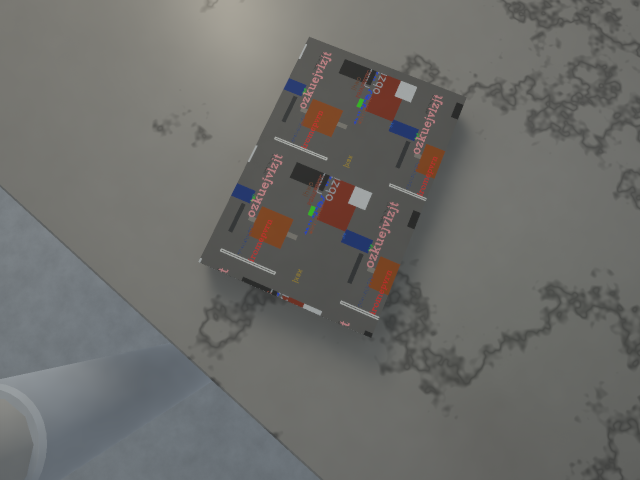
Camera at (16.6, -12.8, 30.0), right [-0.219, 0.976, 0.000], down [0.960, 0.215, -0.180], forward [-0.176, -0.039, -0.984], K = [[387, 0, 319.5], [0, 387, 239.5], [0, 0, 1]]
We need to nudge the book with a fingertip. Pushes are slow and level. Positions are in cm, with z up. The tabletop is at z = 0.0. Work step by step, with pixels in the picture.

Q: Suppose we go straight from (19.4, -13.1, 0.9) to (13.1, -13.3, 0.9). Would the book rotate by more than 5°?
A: Center of mass: (337, 181)
Path: (307, 346) to (323, 263)
Looking along the push, its line passes 0.1 cm right of the center of mass.
That leaves almost no lever to turn it.
Answer: No
